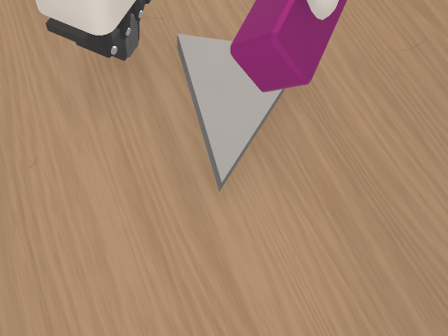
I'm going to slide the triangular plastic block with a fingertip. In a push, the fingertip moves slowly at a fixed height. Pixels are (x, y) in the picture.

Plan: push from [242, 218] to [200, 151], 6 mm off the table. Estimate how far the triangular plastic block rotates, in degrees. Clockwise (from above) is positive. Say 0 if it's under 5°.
30
